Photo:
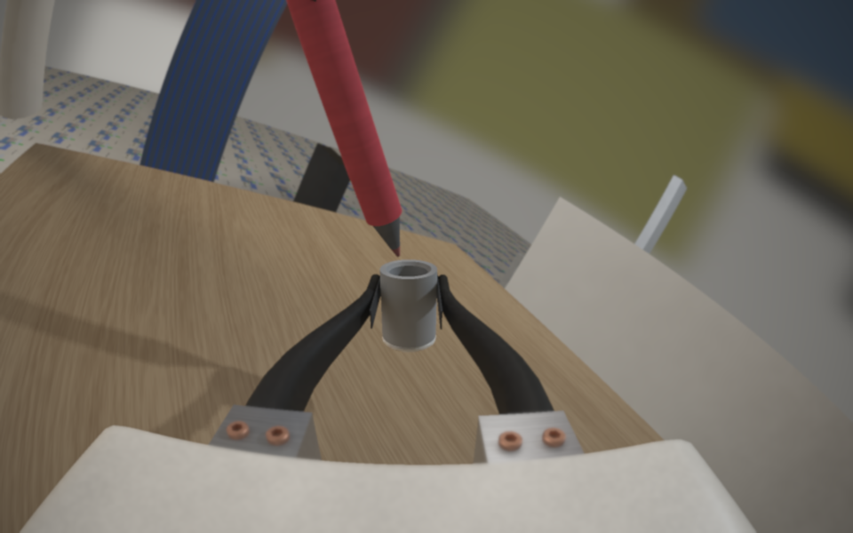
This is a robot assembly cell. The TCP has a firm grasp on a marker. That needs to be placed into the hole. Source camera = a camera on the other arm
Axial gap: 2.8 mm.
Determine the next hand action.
Tilt the marker's tail end 15° right and 18° away from the camera, pivoting on its leading end. Move the marker 4 mm right and 9 mm toward the camera. Then slide it straight in.

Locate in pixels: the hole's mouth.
(408, 268)

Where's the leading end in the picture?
(398, 255)

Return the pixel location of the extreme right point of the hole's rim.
(427, 268)

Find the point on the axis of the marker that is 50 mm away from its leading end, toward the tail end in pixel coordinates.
(361, 151)

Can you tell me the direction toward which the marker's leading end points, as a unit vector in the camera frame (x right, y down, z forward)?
[0.24, 0.76, 0.60]

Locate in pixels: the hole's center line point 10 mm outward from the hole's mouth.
(408, 245)

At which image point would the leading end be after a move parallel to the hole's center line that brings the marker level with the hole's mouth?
(398, 262)
